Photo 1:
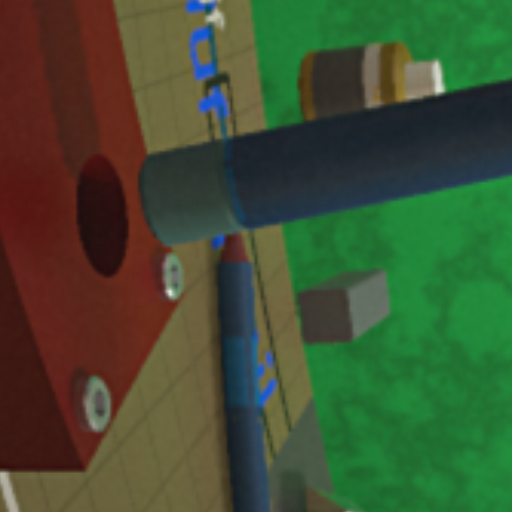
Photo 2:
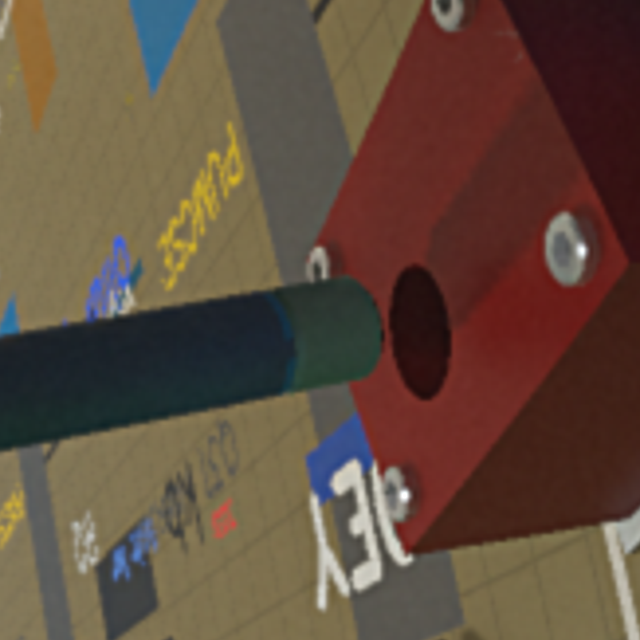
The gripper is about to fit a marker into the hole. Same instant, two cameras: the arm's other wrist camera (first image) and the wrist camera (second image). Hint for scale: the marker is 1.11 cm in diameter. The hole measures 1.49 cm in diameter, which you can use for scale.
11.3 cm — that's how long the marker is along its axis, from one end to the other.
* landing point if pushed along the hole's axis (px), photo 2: (422, 320)
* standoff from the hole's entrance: 7.5 mm
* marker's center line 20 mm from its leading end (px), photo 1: (307, 169)
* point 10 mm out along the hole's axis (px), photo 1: (175, 209)
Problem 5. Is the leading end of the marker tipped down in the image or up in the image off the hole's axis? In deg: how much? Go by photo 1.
6.3° down
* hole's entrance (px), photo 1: (103, 215)
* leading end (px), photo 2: (360, 326)
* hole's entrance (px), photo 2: (419, 332)
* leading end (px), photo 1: (152, 201)
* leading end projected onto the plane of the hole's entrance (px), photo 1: (98, 205)
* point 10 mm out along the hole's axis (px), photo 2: (336, 341)
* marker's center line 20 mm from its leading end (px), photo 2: (193, 357)
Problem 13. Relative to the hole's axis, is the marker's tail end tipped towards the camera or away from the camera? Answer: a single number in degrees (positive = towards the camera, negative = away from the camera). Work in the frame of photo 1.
-5.1
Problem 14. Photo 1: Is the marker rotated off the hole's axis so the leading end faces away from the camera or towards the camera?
towards
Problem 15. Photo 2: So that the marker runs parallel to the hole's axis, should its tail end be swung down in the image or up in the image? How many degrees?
4.2° up
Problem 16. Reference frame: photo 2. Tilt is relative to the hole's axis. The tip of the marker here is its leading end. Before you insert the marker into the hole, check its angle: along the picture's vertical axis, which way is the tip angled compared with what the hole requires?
Up
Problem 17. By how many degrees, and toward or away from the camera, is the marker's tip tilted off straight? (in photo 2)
6.9 degrees, away from the camera.
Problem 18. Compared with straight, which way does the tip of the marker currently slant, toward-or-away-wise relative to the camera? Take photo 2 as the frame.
Away from the camera
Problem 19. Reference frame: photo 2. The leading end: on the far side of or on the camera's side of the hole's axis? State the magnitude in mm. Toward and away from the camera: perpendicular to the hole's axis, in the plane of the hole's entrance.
1.1 mm to the camera's side
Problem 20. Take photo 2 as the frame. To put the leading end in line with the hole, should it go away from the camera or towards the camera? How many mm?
1.1 mm away
